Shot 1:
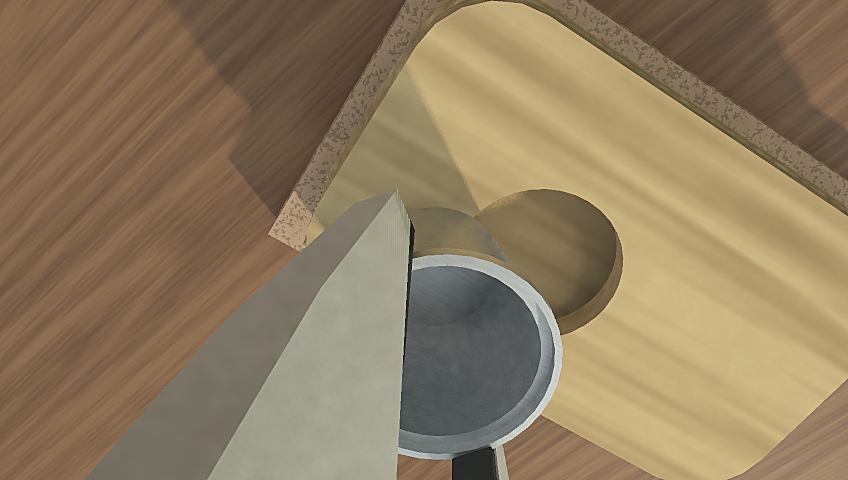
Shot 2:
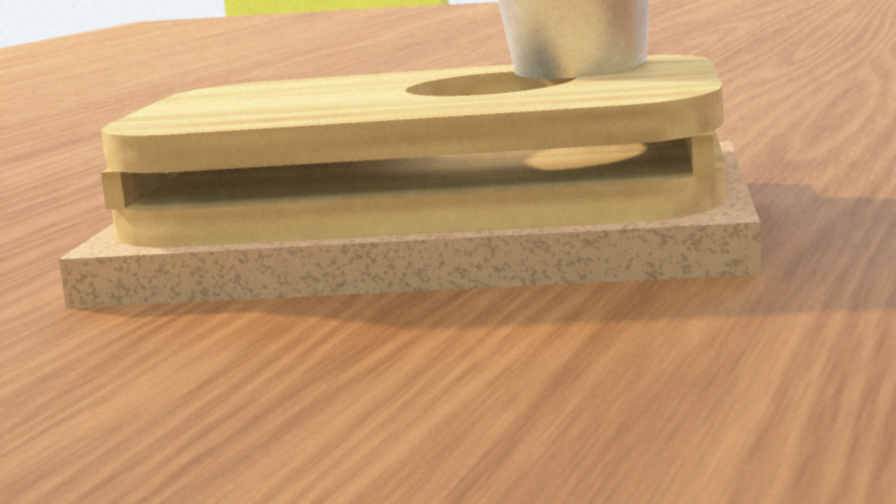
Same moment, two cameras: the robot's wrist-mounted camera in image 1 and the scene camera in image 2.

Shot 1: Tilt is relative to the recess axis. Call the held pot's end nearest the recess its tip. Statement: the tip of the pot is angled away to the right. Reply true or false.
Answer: false

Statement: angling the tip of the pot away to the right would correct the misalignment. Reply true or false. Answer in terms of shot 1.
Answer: true

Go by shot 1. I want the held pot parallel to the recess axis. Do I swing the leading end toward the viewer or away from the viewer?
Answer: toward

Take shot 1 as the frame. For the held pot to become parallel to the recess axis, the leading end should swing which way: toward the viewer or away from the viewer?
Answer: toward

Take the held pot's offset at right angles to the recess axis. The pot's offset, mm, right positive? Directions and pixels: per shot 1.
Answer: -16.8 mm

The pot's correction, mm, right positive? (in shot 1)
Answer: 16.8 mm
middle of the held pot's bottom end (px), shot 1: (434, 269)
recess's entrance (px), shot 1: (537, 267)
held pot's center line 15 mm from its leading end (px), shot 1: (438, 314)
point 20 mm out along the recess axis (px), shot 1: (552, 333)
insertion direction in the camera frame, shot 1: [0.02, -0.44, 0.90]
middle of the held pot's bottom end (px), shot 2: (580, 64)
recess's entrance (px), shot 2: (490, 83)
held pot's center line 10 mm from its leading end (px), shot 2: (574, 5)
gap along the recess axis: 0.9 mm
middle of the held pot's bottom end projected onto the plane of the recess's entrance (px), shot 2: (580, 70)
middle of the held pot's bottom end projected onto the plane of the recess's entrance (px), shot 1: (434, 267)
